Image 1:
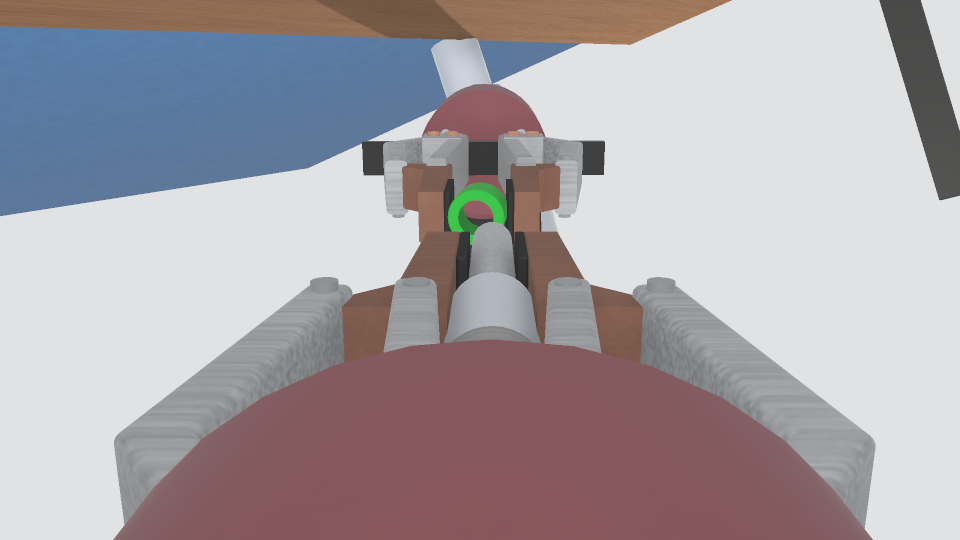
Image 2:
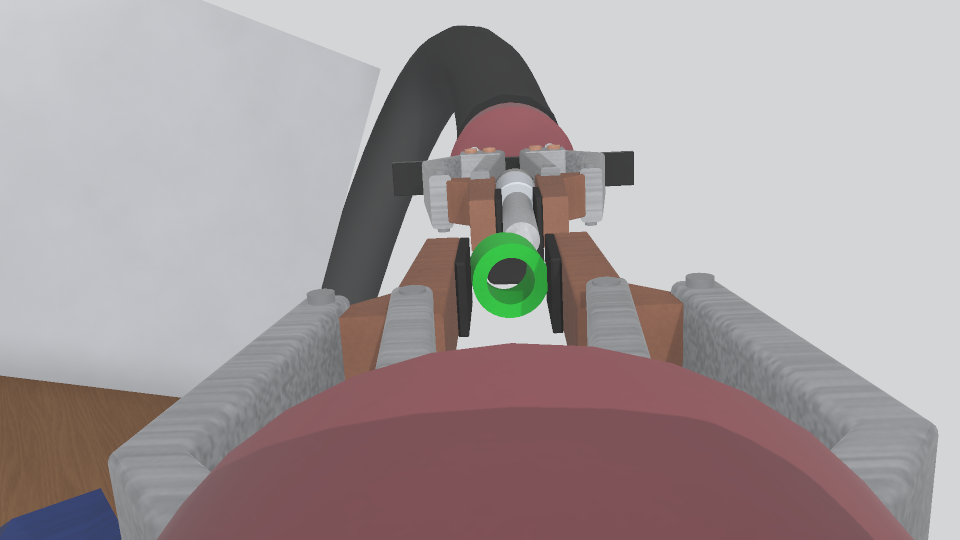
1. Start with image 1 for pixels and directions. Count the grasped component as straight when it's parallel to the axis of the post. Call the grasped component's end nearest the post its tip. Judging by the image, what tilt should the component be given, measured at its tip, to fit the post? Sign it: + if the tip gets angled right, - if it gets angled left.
6°
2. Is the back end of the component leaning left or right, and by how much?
Right, 6°
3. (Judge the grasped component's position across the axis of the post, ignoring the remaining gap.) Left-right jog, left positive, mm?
-4.8 mm
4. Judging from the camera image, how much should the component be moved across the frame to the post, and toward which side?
4.8 mm toward the right
